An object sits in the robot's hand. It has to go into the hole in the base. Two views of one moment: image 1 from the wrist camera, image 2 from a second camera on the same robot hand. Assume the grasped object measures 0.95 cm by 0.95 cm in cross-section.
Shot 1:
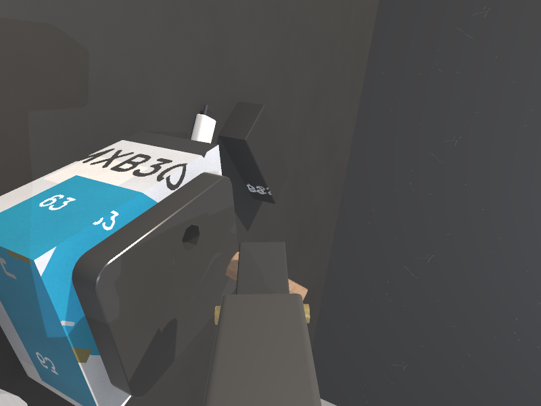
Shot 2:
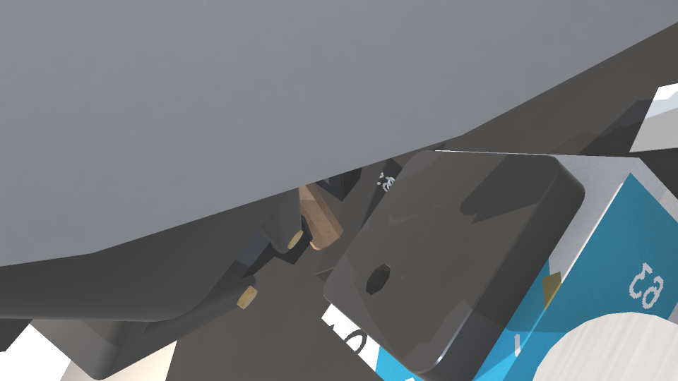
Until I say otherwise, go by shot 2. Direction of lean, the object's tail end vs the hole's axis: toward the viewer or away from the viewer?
away

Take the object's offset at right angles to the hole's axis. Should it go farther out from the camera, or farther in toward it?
Farther out from the camera, 6.2 mm.

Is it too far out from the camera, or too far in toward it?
Too far in toward the camera, 6.2 mm.

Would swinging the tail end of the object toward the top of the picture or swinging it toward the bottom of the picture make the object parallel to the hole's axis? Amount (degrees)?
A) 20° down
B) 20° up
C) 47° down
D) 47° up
A

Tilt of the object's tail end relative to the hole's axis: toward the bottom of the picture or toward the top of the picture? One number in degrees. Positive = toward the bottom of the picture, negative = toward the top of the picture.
-20
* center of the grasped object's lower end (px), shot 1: (231, 262)
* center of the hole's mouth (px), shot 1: (191, 237)
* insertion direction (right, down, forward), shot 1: [-0.88, -0.21, 0.42]
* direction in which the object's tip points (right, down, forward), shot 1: [-0.88, -0.45, 0.16]
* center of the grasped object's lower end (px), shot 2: (329, 240)
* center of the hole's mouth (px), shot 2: (377, 279)
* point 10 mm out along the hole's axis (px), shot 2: (354, 262)
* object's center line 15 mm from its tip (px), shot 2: (301, 198)
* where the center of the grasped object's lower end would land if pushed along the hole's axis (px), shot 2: (387, 282)
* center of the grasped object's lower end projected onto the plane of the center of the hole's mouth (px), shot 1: (181, 246)

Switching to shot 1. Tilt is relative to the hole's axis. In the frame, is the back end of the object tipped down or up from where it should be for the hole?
down
